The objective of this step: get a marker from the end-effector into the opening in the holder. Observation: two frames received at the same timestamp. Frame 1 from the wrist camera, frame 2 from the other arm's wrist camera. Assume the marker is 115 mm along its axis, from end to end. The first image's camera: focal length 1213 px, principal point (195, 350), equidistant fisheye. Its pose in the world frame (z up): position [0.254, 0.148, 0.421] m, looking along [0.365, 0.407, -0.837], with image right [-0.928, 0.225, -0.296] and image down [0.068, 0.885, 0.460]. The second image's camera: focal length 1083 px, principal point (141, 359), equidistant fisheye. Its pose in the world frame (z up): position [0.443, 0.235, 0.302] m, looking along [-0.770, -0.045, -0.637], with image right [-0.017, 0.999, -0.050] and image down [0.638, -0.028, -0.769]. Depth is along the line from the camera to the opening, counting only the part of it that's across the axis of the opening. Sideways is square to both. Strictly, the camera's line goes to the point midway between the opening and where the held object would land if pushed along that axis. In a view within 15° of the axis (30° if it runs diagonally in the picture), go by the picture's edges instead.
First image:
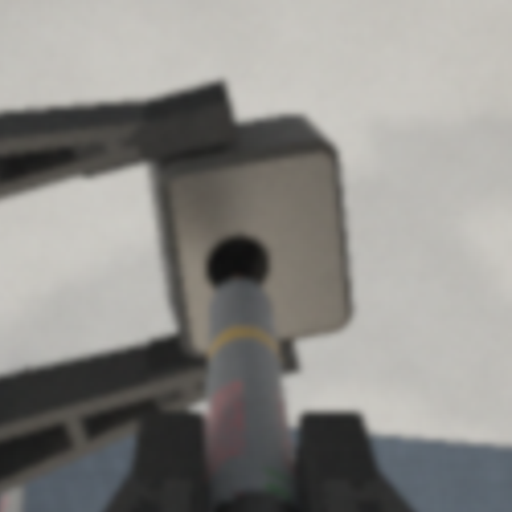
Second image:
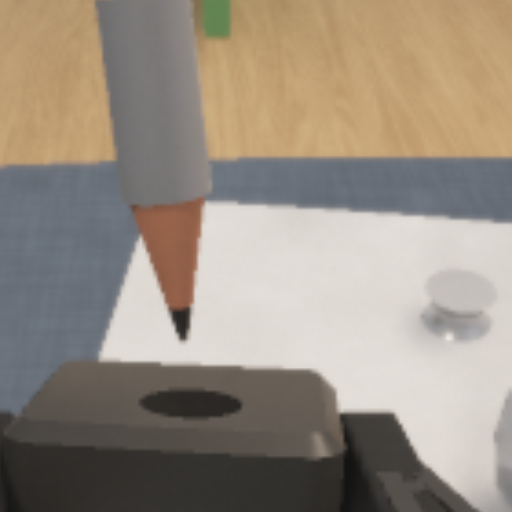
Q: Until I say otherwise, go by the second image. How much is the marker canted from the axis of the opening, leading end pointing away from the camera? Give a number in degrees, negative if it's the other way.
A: 8
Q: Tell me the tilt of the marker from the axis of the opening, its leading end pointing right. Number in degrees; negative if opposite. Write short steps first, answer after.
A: Leading end at (183, 340)
30 mm back along its center line: (157, 114)
If it were straight, that would be at (188, 110)
The difference has a component of 31.0 px left
At about 7.97 px/mm, that's 31.0 / 7.97 = 3.9 mm
Its tail end leans asin(3.9 / 30) = 7° that way, so its leading end points right
So: 7
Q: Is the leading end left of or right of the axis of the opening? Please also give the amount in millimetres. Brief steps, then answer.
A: Leading end at (183, 340), opening at (191, 403)
Gap along the axis ≈ 9.0 mm
Pushed straight in, it lands at (182, 405)
Its miss has a component of 8.8 px left
Scale that way ≈ 7.44 px/mm
Offset = 8.8 / 7.44 = 1.2 mm
So: 1.2 mm left
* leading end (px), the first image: (238, 279)
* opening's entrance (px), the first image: (237, 266)
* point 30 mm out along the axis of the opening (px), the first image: (268, 326)
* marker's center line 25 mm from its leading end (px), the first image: (241, 319)
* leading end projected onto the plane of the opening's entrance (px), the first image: (230, 262)
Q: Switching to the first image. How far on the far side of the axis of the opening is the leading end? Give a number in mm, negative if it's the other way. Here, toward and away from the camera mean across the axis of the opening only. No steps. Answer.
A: -1.5
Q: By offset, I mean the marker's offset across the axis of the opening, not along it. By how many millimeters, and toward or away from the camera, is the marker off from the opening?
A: 1.5 mm toward the camera.
